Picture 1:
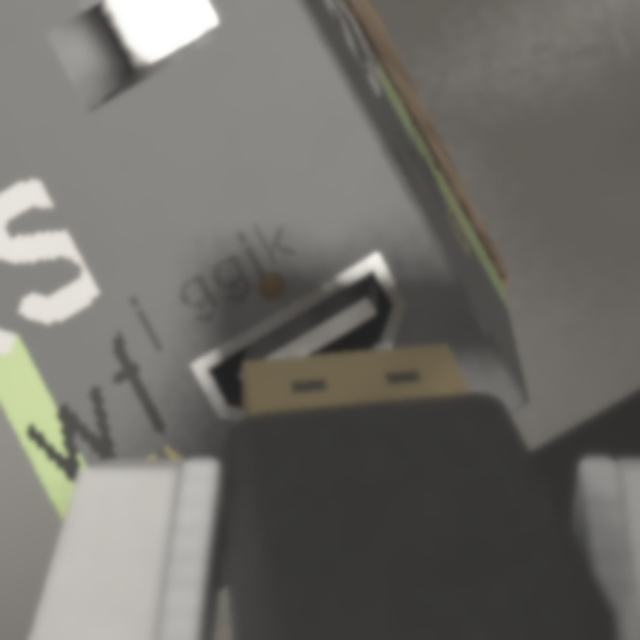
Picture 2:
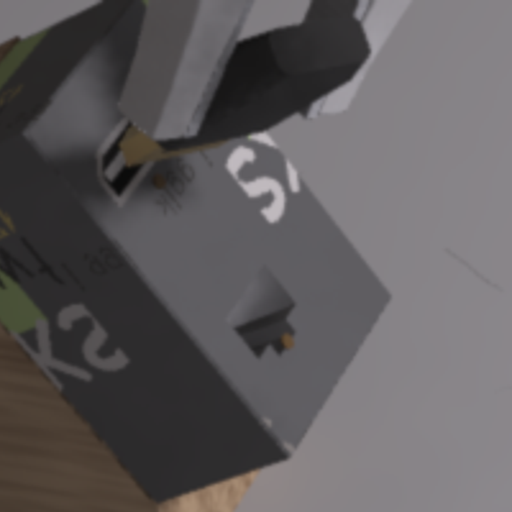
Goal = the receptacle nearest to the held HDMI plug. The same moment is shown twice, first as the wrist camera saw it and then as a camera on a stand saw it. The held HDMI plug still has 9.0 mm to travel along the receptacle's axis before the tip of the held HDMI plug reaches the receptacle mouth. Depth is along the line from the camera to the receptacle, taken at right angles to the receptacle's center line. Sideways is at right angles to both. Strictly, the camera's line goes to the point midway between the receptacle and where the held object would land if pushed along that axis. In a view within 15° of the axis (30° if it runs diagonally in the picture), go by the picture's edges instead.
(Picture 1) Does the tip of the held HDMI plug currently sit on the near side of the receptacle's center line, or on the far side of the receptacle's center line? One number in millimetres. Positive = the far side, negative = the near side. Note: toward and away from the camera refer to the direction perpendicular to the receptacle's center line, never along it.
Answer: -1.7
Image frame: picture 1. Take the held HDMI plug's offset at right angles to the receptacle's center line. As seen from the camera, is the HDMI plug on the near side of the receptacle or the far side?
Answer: near
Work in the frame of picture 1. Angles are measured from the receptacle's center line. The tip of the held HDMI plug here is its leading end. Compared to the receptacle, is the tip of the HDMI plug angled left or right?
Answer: Left.
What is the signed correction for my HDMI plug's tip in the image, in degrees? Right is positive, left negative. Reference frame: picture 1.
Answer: 11°
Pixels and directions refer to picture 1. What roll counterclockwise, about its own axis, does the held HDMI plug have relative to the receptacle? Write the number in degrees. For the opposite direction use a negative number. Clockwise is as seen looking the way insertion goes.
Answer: -30
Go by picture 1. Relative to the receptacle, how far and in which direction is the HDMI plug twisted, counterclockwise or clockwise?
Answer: It's twisted 30° clockwise.
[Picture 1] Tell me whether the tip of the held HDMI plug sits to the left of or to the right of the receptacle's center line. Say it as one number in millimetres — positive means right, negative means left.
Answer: 3.1
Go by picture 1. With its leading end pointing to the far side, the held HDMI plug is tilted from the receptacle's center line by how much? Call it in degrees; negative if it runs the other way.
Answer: -2
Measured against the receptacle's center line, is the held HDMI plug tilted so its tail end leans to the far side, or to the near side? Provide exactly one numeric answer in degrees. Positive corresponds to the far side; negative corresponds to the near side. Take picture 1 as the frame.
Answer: 2
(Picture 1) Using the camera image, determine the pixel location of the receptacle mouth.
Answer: (306, 348)
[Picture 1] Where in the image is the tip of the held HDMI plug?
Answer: (346, 384)
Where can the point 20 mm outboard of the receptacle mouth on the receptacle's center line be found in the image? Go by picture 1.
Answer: (281, 490)
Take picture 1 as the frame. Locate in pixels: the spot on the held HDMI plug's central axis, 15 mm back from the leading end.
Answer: (385, 517)
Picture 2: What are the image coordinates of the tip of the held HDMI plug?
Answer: (166, 140)
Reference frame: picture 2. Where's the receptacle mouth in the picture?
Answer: (131, 149)
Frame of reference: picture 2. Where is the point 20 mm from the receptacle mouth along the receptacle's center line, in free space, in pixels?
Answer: (243, 99)
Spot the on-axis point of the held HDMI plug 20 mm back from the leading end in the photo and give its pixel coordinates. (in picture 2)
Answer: (255, 84)
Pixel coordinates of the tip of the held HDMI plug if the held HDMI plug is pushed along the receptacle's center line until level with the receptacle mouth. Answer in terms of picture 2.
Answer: (116, 161)
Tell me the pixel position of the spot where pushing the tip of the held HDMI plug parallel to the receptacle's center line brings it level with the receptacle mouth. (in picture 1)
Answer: (351, 331)
